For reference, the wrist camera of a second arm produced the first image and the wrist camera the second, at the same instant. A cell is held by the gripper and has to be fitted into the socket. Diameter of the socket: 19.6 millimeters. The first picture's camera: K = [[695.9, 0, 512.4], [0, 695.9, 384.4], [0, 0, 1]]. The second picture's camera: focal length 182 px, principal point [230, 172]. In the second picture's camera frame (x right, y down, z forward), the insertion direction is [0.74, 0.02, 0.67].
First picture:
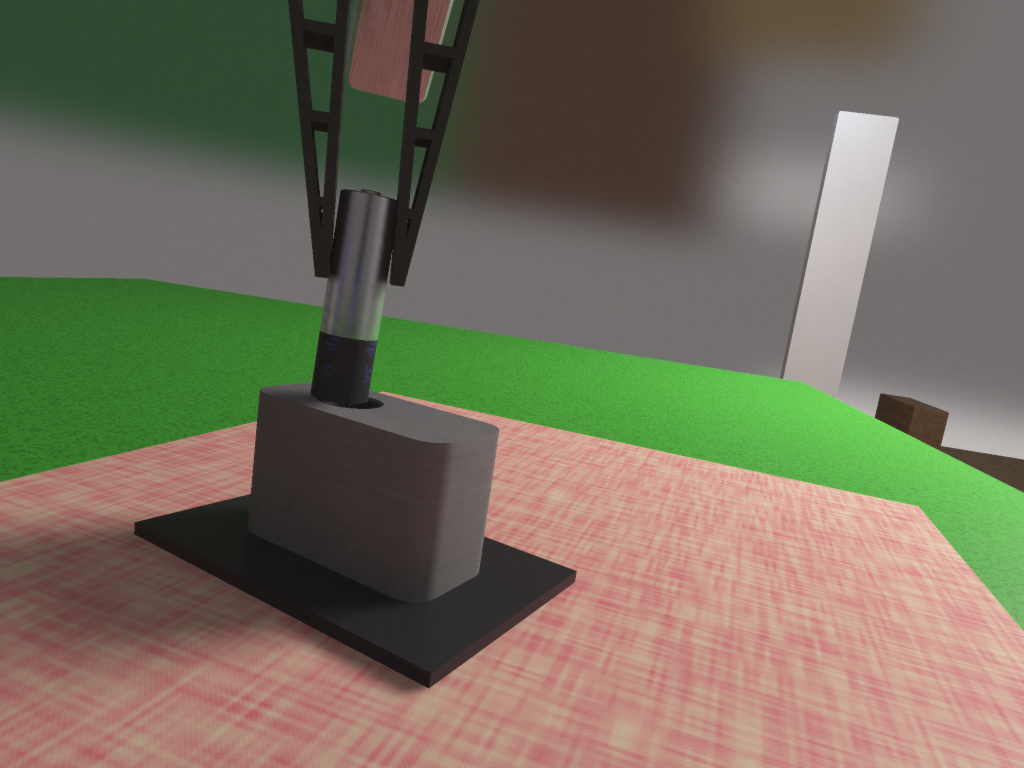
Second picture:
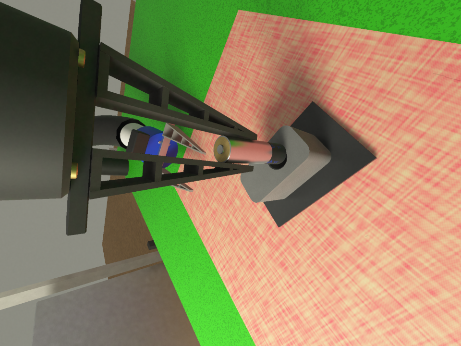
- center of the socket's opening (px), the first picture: [350, 401]
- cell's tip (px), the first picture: [339, 397]
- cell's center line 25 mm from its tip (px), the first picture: [350, 322]
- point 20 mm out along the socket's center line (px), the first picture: [357, 340]
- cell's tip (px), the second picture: [277, 153]
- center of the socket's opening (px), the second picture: [276, 158]
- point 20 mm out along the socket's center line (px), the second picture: [262, 156]
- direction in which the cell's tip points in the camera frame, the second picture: [0.74, -0.03, 0.67]
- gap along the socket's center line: 0.5 mm
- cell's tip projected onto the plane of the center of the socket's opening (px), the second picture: [277, 153]
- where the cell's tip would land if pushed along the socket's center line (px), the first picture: [339, 399]
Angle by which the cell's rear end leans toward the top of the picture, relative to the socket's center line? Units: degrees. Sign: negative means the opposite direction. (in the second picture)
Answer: -2.6
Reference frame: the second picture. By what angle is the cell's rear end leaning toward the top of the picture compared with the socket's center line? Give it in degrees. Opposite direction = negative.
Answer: -2.6
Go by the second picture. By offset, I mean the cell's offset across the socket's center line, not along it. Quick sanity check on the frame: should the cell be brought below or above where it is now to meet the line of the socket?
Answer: Below
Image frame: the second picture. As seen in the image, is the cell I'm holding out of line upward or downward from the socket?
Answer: upward
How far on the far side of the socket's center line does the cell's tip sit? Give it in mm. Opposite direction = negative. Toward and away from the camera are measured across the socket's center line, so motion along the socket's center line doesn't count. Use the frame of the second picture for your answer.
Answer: -0.4
